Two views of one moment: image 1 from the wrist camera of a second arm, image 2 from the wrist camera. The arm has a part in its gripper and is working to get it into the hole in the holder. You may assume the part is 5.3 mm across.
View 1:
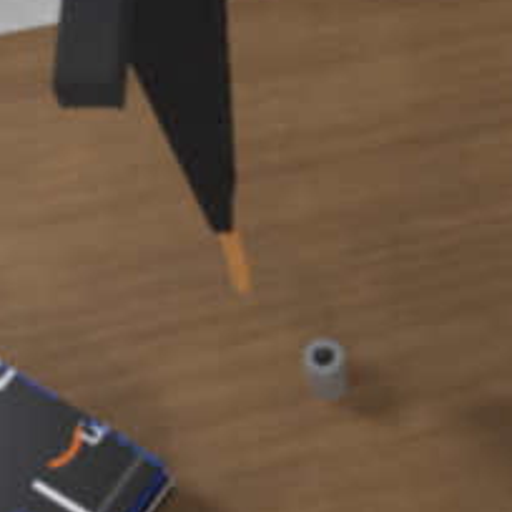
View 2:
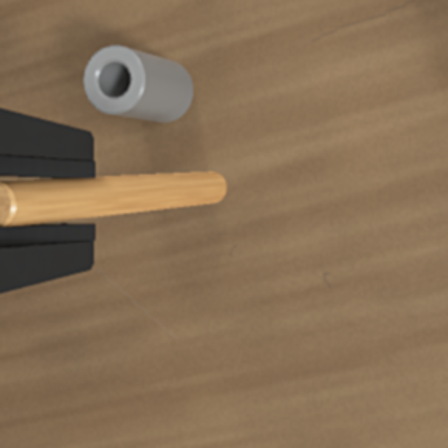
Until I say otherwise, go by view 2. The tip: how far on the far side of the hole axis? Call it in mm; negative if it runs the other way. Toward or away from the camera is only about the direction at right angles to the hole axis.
-27.0

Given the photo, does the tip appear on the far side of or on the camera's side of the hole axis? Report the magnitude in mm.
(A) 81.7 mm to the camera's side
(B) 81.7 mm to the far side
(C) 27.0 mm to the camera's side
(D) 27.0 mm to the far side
C

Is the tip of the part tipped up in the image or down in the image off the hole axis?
up

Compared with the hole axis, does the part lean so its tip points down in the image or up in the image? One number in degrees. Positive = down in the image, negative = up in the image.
-3

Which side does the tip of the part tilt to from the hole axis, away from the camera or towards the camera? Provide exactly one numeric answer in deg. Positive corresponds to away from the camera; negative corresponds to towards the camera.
1

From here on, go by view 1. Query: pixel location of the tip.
[243, 285]

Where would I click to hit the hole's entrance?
[323, 355]

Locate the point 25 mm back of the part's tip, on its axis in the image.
[230, 237]

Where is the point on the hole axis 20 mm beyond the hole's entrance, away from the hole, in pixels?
[318, 324]

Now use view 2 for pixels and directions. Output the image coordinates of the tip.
[213, 187]

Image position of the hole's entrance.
[112, 79]

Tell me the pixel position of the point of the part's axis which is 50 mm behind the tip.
[20, 202]

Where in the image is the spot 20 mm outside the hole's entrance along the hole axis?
[44, 64]

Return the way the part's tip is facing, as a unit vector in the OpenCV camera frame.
[0.24, -0.05, 0.97]

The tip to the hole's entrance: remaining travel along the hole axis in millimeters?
8.8 mm

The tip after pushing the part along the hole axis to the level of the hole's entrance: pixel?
[235, 188]

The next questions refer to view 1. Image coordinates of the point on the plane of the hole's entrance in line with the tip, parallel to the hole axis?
[247, 299]
